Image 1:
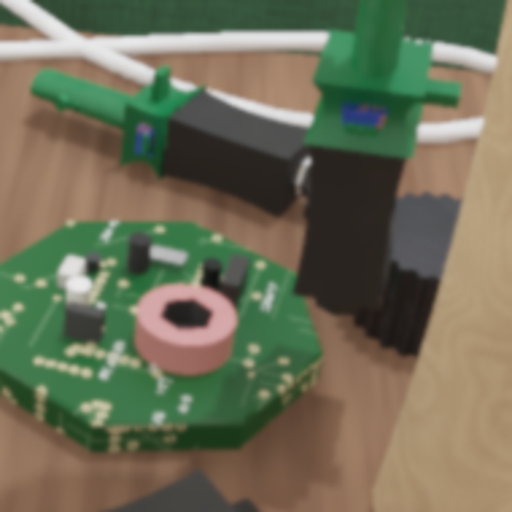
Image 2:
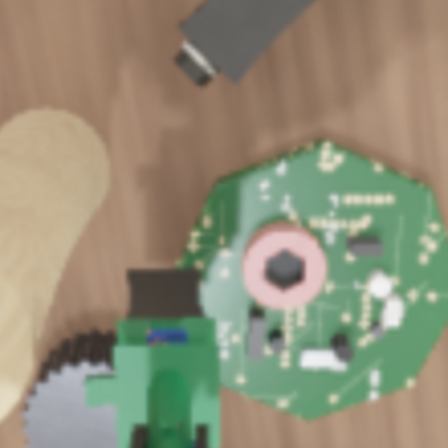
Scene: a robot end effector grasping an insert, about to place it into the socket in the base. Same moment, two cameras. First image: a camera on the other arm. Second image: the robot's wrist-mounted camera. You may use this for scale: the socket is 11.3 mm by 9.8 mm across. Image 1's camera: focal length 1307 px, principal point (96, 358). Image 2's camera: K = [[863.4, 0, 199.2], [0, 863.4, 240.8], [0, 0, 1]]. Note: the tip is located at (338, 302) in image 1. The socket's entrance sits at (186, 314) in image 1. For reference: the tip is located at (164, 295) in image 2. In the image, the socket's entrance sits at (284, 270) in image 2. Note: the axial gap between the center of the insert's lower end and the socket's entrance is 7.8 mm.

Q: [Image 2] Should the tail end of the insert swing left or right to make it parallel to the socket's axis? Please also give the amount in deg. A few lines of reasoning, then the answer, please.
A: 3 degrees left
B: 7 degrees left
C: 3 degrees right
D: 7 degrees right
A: Tip at (164, 295)
50 mm back along its center line: (168, 401)
If it were straight, that would be at (153, 400)
The difference has a component of 15.2 px right
At about 5.81 px/mm, that's 15.2 / 5.81 = 2.6 mm
Its tail end leans asin(2.6 / 50) = 3° that way, so its tip points left
Final answer: A
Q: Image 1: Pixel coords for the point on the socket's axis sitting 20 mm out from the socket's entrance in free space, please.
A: (197, 228)
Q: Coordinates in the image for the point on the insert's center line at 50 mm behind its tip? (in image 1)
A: (375, 57)
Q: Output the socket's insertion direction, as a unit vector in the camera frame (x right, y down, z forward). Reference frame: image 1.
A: [-0.06, 0.77, 0.64]
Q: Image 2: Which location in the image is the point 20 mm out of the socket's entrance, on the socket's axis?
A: (293, 301)
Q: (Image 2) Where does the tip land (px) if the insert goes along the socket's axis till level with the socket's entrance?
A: (165, 283)
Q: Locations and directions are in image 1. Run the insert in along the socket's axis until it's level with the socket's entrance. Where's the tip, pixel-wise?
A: (331, 335)
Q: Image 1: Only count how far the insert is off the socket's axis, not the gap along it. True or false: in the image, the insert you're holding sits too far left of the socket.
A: False
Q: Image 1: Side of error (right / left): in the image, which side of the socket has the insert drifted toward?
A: Right
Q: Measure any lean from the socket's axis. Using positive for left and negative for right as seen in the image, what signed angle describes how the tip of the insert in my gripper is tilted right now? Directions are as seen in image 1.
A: -3°
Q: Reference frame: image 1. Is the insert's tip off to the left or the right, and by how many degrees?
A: The right, 3°
